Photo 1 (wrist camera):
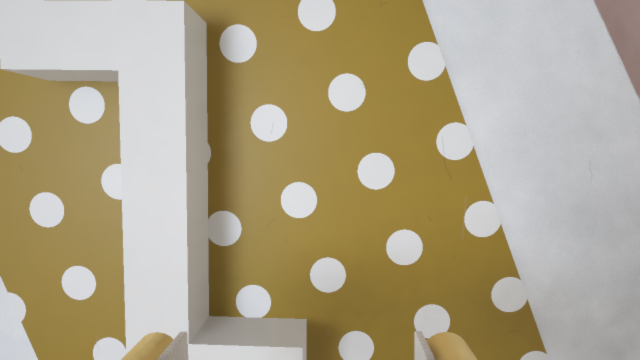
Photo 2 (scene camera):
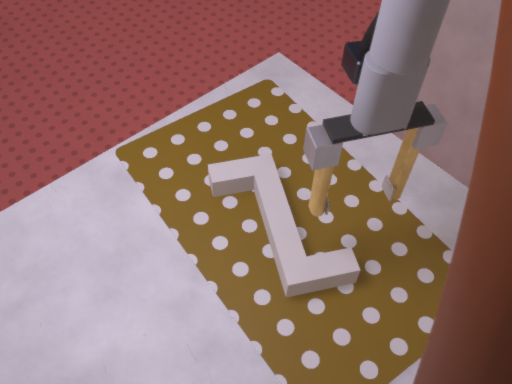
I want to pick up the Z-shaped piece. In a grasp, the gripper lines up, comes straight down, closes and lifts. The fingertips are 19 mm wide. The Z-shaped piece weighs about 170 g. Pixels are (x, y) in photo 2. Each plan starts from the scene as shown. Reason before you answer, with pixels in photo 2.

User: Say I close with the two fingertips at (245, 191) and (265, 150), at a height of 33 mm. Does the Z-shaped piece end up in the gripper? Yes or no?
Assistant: Way in: clear.
Between the pads: nothing. They close 6 mm short of it.
Answer: No

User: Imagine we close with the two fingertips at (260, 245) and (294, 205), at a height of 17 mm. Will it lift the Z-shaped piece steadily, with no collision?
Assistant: Way in: clear.
The fingers overlap it by 11 mm from their tips.
Width at the pads: 50 mm
Once gripped, the pads press on it about 5° from head-on.
Weight: about 170 g
Center of mass: (278, 220), 4 mm horizontally from the middle of where it's gripped
The pads can hold that.
Answer: Yes

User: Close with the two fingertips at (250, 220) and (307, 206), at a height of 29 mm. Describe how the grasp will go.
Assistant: Way in: clear.
Between the pads: nothing. They close 2 mm short of it.
Answer: The fingers miss it, and close on air.
